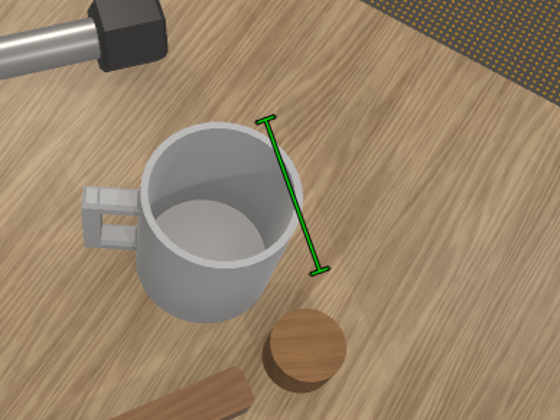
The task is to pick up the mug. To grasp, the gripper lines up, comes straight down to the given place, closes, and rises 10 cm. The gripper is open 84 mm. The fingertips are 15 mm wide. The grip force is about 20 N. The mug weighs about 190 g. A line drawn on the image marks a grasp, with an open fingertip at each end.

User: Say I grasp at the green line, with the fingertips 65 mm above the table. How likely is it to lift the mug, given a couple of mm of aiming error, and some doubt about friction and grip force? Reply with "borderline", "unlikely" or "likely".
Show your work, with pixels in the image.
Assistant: Open fingertips: (265, 119) and (319, 271)
Way in: clear.
The fingers overlap it by 18 mm from their tips.
They only catch its edge, so the first finger pushes it aside.
Answer: unlikely
